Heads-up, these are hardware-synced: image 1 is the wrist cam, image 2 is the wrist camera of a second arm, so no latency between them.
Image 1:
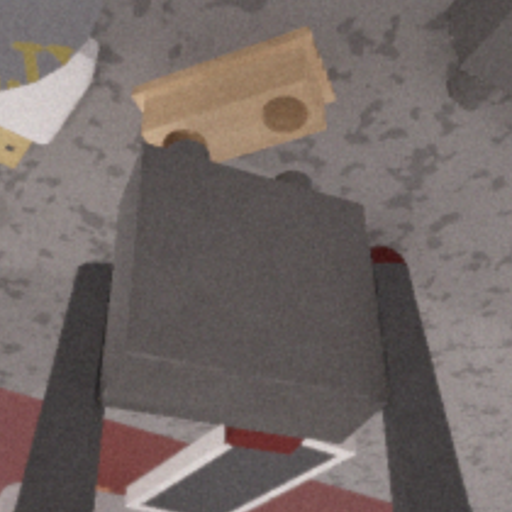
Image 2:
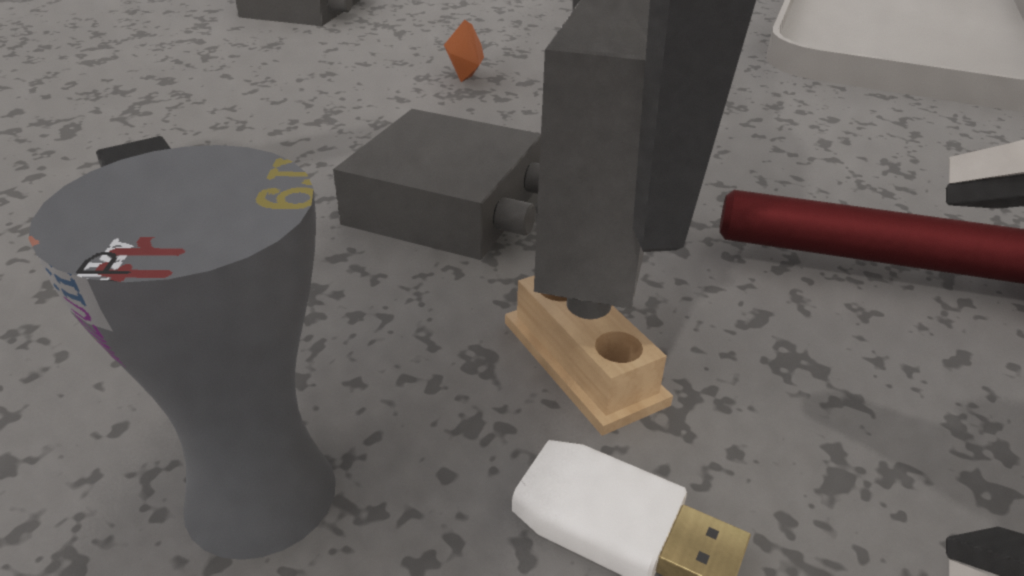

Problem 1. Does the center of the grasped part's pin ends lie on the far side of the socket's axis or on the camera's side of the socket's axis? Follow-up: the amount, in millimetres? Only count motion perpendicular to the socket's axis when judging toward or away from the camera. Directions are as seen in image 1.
1.7 mm to the far side
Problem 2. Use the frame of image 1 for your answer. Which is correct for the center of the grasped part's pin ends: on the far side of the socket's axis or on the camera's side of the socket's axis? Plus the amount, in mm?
1.7 mm to the far side
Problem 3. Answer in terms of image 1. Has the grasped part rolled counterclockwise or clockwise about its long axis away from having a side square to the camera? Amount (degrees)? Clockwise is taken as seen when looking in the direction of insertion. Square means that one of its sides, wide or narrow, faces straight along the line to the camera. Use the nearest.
22.4° clockwise
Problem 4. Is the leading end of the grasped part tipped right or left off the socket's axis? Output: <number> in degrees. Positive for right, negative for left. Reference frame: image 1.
-0.7
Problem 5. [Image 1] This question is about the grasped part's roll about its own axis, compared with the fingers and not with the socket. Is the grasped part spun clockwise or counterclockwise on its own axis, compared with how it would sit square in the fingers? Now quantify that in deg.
21.8° clockwise
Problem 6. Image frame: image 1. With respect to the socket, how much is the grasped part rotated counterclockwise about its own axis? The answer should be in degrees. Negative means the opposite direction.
-44.5
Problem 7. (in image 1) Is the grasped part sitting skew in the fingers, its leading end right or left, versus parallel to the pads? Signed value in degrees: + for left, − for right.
0.9
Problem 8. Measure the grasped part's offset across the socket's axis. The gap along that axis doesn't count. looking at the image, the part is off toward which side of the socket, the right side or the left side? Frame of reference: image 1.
the right side
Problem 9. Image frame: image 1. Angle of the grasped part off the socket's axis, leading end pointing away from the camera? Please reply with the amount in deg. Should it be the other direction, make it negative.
0.0
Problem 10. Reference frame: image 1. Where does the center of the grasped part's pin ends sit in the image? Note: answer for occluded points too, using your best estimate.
[241, 169]
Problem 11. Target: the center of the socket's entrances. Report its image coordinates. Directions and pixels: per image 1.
[233, 131]
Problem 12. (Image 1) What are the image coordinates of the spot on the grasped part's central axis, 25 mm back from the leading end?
[243, 266]
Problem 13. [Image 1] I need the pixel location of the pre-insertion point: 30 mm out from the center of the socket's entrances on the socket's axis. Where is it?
[233, 242]
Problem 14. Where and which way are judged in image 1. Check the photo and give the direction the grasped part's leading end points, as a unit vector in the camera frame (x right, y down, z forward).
[-0.03, -0.82, 0.57]
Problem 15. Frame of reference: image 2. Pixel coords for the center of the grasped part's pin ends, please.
[598, 275]
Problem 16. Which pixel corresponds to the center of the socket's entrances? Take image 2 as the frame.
[587, 316]
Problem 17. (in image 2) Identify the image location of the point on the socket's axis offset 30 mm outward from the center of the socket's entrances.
[601, 191]
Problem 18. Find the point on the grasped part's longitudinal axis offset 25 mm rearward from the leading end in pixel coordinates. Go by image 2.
[609, 166]
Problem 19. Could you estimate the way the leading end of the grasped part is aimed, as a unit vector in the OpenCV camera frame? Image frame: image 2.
[-0.02, 0.81, 0.59]
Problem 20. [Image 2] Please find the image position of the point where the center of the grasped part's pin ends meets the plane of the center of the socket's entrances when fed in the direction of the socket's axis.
[594, 311]
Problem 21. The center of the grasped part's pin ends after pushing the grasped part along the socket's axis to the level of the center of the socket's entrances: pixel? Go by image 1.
[241, 137]
